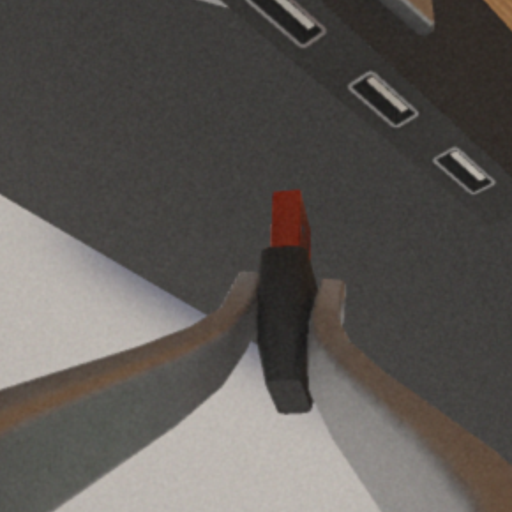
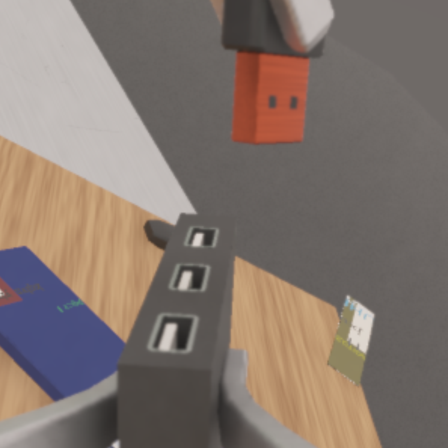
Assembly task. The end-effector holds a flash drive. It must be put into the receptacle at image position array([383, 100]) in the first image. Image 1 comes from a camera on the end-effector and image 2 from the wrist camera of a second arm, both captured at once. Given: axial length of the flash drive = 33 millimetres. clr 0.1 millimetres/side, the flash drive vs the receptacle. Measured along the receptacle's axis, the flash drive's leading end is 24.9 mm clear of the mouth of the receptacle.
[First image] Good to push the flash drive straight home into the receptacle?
Not yet. Swing the flash drive's back end 3° left and 3° closer to the camera, pivoting on its tip. Roll it 36° counterclockwise, as seen from its back end. Shift the flash drive 14.3 mm right and 2.2 mm closer to the camera. Then slide it straight in.
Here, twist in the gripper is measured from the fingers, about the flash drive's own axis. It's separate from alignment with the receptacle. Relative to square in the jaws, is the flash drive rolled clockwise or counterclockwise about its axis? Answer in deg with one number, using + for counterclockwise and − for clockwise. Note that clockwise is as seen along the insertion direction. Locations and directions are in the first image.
+8
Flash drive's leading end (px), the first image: (292, 211)
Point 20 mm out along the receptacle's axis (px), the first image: (381, 186)
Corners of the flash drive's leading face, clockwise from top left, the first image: (272, 190), (300, 188), (311, 231), (285, 233)
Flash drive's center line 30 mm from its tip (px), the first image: (289, 377)
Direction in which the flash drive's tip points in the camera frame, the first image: [-0.04, -0.87, 0.48]
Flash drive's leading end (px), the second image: (267, 141)
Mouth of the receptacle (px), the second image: (190, 277)
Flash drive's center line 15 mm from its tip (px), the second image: (275, 30)
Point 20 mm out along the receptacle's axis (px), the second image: (193, 157)
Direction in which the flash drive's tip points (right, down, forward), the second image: [-0.08, 0.92, 0.37]
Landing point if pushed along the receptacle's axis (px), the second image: (256, 299)
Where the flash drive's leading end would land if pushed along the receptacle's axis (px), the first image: (303, 103)
